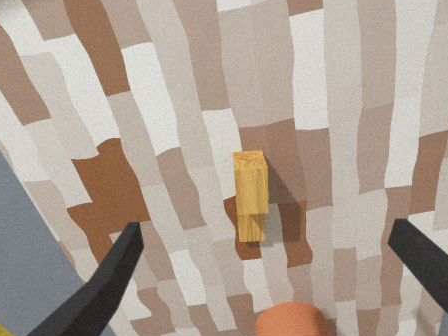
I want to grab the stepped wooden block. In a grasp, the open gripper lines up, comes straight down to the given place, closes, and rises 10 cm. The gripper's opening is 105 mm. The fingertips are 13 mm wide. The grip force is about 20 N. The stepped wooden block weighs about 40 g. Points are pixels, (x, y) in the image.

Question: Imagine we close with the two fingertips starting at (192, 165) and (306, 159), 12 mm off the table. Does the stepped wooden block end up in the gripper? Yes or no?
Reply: Yes
